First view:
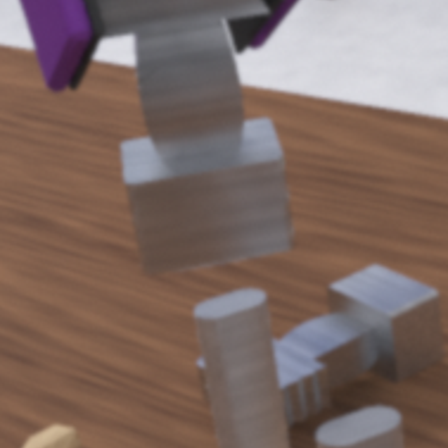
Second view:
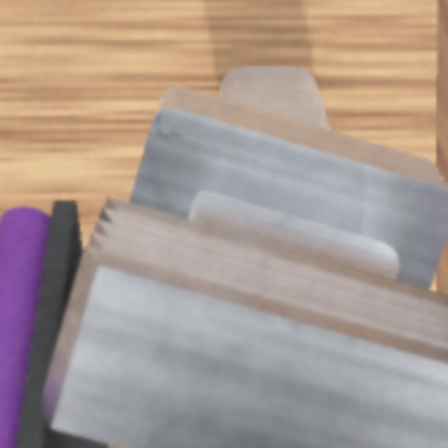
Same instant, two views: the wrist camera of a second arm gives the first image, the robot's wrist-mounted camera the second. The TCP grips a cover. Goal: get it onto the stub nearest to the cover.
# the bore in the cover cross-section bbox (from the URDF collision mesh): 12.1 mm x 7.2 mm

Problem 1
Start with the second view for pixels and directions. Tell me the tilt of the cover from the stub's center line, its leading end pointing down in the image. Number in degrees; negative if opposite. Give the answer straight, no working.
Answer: 0

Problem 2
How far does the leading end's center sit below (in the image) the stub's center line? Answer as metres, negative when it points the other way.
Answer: 0.0023

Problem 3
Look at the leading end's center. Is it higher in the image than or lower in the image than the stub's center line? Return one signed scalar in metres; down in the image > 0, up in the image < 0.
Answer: 0.0023

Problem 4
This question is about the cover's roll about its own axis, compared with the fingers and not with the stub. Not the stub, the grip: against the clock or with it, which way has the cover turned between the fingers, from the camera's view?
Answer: with

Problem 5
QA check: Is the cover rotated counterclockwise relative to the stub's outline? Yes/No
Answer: No

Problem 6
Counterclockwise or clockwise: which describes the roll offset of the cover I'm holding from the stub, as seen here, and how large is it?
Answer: Clockwise, 17°.
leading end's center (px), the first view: (215, 240)
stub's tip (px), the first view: (229, 303)
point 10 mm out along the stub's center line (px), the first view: (219, 241)
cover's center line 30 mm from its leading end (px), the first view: (180, 37)
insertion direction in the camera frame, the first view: [0.12, 0.84, 0.53]
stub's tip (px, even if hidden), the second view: (274, 179)
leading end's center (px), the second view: (273, 227)
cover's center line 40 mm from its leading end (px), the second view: (280, 358)
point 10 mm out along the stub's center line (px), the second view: (275, 200)
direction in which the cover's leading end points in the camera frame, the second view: [-0.06, -0.18, 0.98]
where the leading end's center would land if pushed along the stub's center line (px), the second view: (272, 206)
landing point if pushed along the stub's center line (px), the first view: (225, 297)
